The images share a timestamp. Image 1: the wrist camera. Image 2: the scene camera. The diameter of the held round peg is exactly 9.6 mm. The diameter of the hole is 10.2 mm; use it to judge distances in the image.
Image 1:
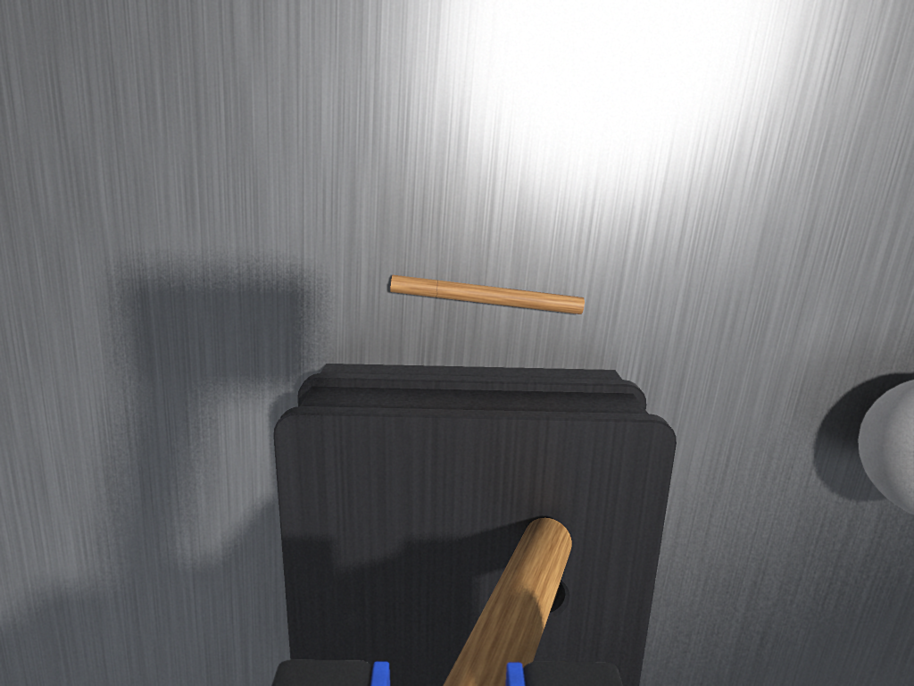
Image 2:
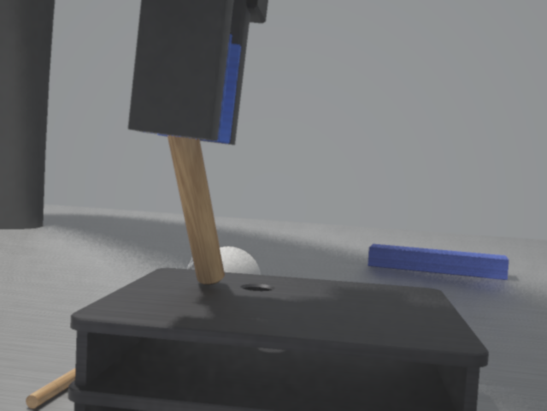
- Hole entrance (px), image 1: (542, 597)
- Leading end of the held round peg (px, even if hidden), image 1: (548, 538)
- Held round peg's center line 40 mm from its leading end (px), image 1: (494, 665)
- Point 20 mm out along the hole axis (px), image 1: (557, 676)
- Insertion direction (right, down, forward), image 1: [0.00, -0.30, 0.95]
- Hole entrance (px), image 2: (257, 287)
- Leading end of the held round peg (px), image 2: (211, 279)
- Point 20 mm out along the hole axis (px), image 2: (260, 228)
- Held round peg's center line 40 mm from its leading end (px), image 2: (189, 169)
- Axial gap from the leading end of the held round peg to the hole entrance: 1.5 mm
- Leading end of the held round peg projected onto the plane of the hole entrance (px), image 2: (211, 283)
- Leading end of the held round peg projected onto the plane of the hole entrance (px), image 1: (547, 533)
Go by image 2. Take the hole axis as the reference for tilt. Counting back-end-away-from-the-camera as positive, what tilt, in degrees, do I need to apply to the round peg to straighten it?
19 degrees
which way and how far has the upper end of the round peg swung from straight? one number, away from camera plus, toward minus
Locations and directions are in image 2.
-19°
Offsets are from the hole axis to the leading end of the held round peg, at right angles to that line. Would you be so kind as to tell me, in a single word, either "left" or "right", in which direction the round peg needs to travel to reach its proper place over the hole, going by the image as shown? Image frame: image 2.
right
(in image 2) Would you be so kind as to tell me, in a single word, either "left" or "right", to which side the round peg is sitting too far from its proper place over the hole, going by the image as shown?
left
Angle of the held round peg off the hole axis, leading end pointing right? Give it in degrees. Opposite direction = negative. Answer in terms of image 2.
11
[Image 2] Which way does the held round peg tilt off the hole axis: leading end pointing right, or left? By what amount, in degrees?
Right, 11°
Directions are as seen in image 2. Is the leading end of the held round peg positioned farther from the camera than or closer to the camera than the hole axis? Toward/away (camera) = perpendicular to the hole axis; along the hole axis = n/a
Farther
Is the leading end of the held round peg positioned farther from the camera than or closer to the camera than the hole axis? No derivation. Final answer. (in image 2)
Farther
